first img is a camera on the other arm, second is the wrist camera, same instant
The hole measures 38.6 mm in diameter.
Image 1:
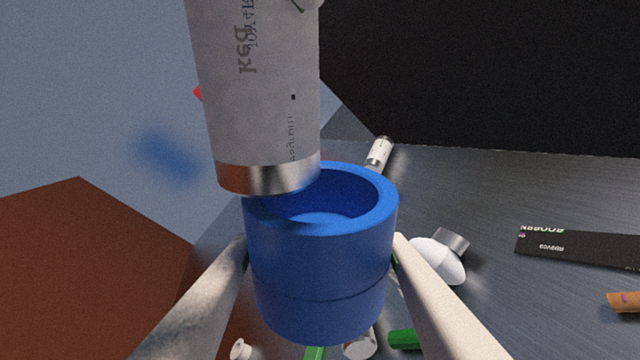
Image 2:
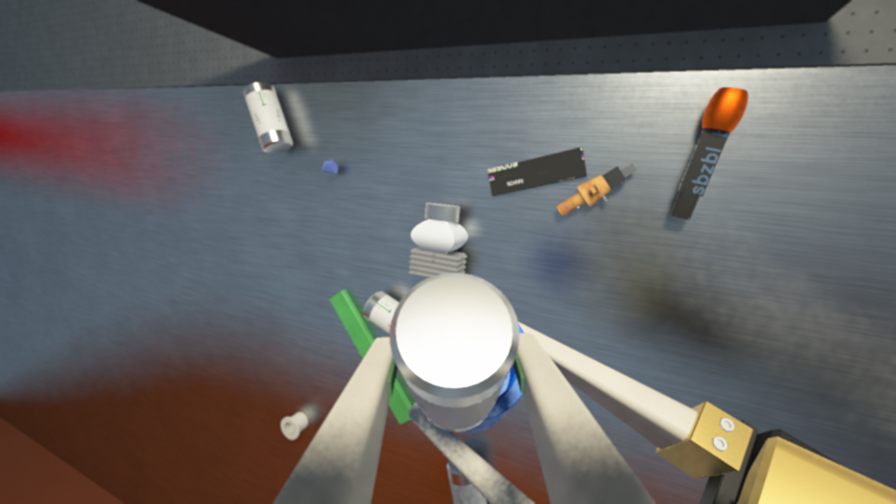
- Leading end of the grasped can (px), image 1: (270, 178)
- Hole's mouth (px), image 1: (320, 187)
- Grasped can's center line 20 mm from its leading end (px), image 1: (264, 112)
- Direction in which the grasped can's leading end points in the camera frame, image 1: [0.01, 0.91, 0.40]
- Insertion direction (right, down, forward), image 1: [0.00, 0.90, 0.43]
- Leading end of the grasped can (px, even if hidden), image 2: (456, 388)
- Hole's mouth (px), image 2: (470, 354)
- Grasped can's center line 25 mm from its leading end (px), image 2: (455, 371)
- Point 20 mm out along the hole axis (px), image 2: (473, 339)
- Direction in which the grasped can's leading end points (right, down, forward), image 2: [0.03, 0.52, 0.85]
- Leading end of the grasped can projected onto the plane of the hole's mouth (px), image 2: (455, 390)
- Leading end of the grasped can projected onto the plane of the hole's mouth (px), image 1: (272, 193)
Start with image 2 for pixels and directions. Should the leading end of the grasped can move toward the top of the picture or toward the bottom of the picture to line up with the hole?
Up
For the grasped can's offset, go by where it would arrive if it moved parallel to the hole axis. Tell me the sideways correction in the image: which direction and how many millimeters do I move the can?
Right, 6 mm
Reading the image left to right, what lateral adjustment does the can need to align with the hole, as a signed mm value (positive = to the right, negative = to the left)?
+6 mm
